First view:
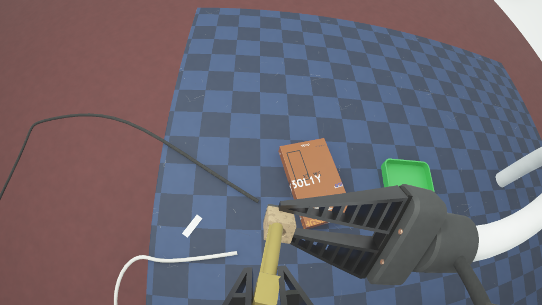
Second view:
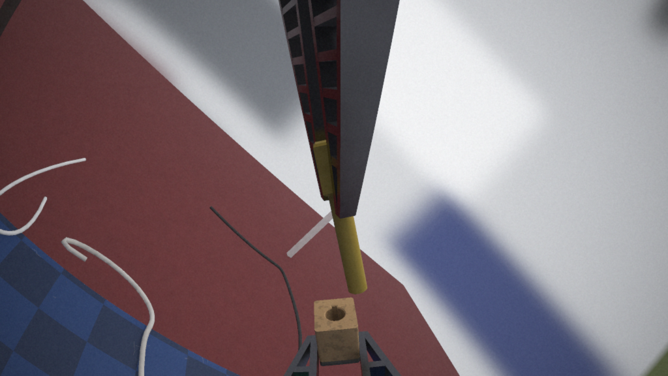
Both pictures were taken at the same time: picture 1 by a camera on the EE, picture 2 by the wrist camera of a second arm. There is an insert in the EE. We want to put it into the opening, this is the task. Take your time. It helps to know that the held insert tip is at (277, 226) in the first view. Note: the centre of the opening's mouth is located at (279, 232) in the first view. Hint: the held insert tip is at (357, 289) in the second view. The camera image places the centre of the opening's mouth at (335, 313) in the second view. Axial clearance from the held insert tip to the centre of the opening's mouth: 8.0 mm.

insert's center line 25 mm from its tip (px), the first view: (272, 253)
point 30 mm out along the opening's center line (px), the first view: (282, 261)
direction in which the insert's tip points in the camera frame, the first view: [0.13, -0.45, 0.88]
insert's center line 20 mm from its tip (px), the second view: (349, 248)
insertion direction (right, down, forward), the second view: [0.08, 0.94, 0.34]
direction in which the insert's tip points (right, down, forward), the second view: [0.20, 0.96, 0.21]
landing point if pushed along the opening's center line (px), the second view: (358, 303)
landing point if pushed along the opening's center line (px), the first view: (276, 219)
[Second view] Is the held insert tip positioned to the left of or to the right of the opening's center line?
right
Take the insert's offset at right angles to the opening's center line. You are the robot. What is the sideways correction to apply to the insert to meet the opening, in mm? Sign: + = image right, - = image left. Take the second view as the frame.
-10.6 mm
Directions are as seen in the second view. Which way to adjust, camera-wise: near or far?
Near.
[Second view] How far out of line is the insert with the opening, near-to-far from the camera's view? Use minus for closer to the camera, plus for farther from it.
+5.7 mm
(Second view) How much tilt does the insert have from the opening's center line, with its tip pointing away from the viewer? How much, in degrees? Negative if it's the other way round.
-8
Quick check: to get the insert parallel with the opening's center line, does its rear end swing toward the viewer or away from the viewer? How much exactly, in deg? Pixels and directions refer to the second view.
toward, 8 degrees
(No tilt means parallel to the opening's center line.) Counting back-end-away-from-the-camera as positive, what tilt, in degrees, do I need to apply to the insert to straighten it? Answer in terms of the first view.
-4 degrees
